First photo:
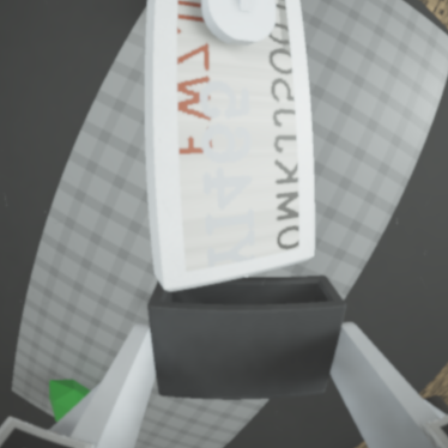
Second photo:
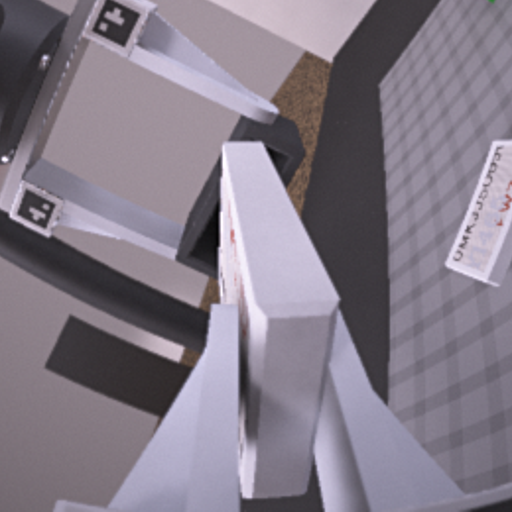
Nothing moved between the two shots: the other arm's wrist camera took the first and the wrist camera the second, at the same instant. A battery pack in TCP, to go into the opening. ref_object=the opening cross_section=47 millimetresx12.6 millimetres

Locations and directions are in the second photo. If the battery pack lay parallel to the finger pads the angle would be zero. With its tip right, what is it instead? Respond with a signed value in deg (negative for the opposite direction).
-4
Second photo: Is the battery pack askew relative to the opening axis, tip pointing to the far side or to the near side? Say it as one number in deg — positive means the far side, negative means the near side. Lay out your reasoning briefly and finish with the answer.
If it were straight, the battery pack would be seen about 24° from end-on
It's seen about 23° from end-on
Its back end leans 24 - 23 = 1° to the near side, so its tip points to the far side
Answer: 1
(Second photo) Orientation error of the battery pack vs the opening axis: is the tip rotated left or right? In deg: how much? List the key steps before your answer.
Tip at (239,211)
50 mm back along its center line: (258,298)
If it were straight, that would be at (232,303)
The difference has a component of 25.4 px right
At about 4.67 px/mm, that's 25.4 / 4.67 = 5.4 mm
Its back end leans asin(5.4 / 50) = 6° that way, so its tip points left
Answer: 6° left
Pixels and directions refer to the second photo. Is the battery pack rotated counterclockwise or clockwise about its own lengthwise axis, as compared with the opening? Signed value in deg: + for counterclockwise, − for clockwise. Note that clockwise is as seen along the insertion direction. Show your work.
Across its tip, its midline runs from (225,211) to (253,211)
Matched to the opening, that would run from (227,206) to (251,216)
So it's rolled about 25° counterclockwise
Answer: 25
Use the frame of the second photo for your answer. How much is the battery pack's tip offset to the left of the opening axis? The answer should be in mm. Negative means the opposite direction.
-0.5
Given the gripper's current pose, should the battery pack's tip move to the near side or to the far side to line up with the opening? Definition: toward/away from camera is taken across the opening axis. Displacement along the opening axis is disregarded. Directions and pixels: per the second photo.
Far side
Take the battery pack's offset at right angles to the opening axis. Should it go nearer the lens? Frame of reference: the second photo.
No
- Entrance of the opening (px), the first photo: (247,292)
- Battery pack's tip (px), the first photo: (239,271)
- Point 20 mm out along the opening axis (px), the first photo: (250,228)
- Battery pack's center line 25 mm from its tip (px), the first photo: (235,184)
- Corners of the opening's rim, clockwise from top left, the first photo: (170,279), (318,280), (330,299), (163,299)
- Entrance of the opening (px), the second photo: (237,210)
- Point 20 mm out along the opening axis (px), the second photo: (235,238)
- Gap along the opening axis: 7.1 mm
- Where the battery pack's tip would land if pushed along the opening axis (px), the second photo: (240,202)
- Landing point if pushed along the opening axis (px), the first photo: (238,292)
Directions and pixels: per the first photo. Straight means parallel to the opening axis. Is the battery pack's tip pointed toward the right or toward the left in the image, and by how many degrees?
Toward the right, 5°
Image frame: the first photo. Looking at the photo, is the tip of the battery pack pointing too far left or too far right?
It's pointing too far right.
